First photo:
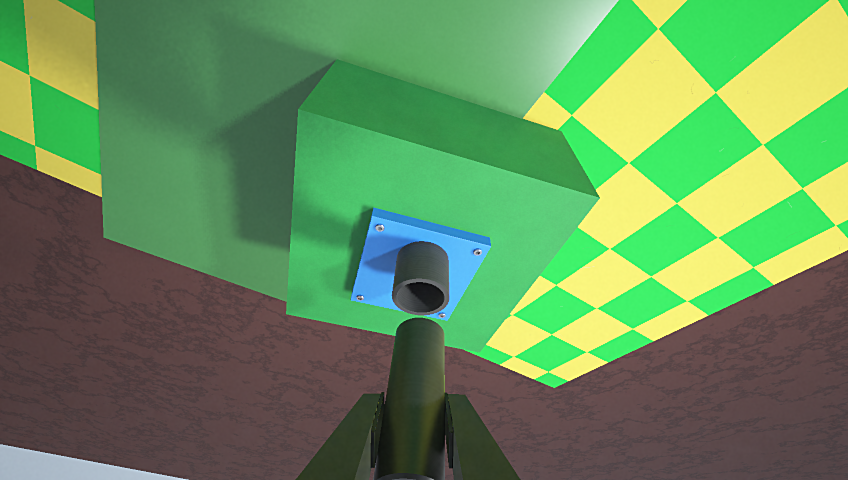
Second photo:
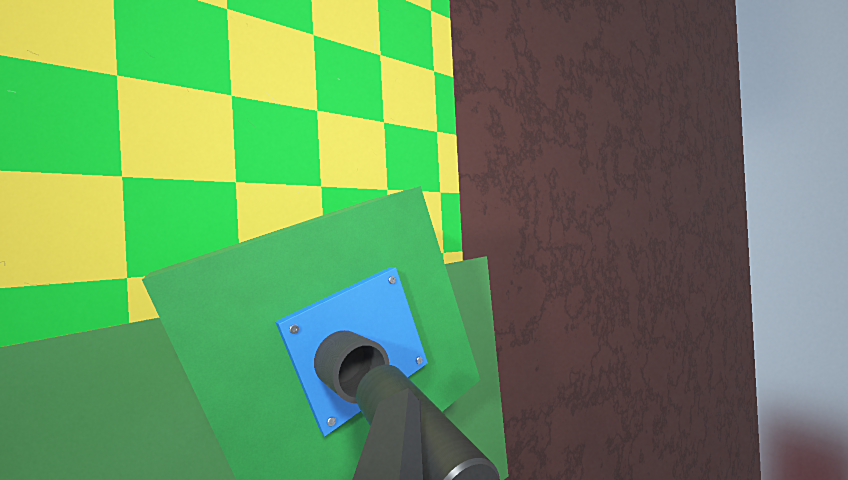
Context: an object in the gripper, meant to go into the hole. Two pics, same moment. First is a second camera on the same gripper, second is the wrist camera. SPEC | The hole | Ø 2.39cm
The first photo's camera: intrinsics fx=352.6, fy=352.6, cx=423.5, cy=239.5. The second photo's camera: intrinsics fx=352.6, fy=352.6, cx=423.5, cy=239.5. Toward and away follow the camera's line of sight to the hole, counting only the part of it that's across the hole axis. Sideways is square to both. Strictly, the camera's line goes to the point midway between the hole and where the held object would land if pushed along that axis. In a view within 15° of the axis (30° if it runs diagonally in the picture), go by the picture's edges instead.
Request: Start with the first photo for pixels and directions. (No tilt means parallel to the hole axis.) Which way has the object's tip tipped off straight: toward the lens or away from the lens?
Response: Away from the lens, by 10°.
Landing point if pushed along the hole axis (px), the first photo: [422, 294]
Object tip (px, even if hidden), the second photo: [380, 389]
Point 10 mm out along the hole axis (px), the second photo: [372, 377]
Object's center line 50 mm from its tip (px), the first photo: [411, 449]
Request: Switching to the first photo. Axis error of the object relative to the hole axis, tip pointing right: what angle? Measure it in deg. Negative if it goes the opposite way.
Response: 1
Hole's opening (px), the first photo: [420, 298]
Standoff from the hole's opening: 22.3 mm
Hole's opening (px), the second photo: [362, 371]
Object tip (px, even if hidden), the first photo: [420, 333]
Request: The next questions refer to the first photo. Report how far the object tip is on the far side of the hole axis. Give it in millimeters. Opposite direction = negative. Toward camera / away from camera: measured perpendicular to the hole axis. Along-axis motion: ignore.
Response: -2.6
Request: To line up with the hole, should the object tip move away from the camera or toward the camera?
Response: Away
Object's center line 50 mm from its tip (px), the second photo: [442, 468]
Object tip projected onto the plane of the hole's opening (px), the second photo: [357, 374]
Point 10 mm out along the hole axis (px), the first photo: [419, 314]
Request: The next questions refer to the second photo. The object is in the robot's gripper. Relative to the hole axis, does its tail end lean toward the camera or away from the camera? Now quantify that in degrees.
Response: Toward, 2°
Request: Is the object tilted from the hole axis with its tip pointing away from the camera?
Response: Yes
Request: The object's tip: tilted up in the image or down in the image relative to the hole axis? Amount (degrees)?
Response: Up, 10°
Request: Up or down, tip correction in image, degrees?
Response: Down 10°
